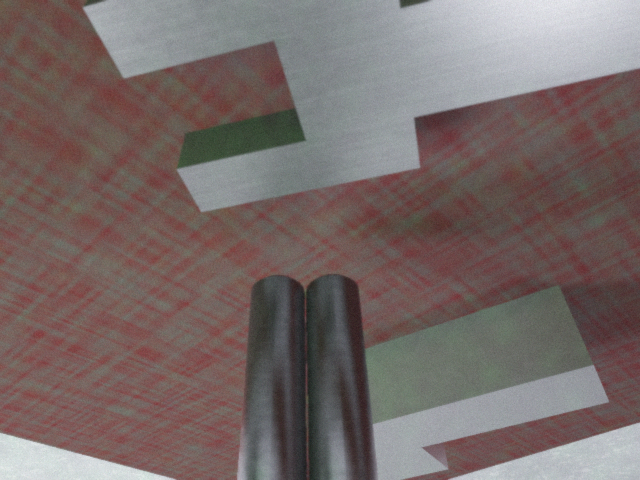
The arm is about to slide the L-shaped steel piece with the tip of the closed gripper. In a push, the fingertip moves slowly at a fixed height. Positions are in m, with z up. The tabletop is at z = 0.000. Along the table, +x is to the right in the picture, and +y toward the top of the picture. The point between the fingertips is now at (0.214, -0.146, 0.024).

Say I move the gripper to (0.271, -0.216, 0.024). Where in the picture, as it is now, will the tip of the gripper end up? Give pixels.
(477, 415)

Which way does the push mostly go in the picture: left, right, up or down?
right

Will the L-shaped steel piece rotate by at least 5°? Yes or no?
Yes
